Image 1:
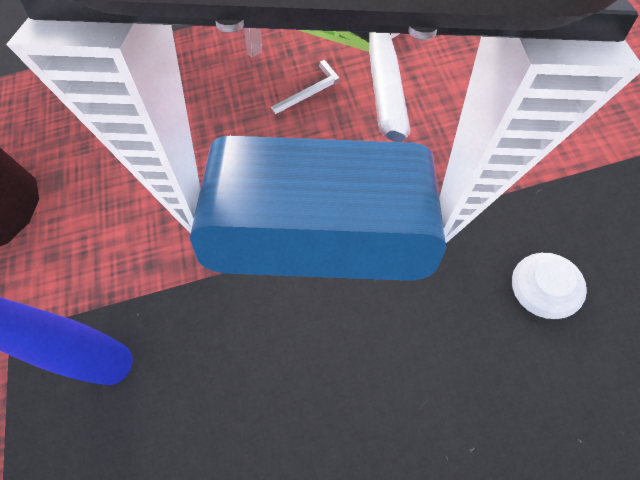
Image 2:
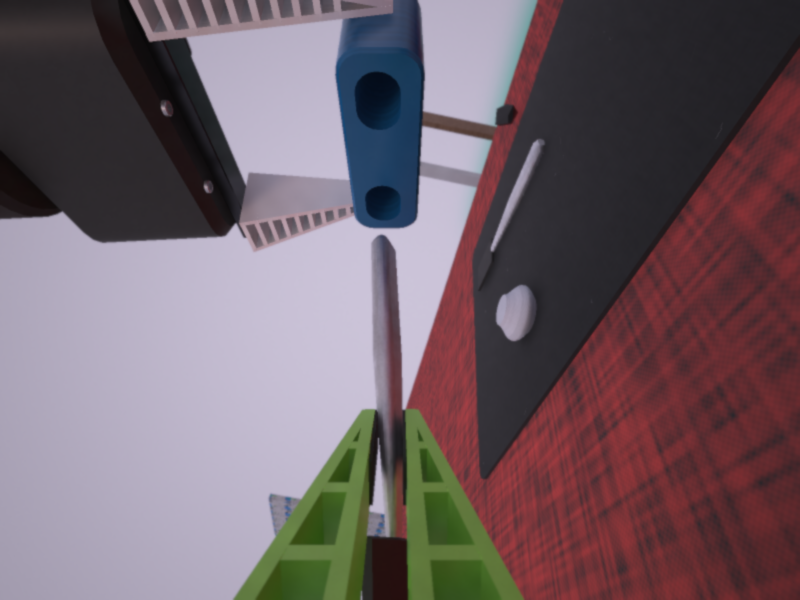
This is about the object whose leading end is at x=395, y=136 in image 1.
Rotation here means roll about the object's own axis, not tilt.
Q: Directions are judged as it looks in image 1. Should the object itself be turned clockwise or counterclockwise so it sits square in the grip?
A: counterclockwise

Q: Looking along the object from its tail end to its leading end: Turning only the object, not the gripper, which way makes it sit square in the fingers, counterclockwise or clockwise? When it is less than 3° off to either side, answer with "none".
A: clockwise

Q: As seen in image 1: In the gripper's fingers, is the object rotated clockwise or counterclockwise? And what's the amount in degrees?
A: 24° clockwise

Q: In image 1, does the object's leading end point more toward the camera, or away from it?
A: toward
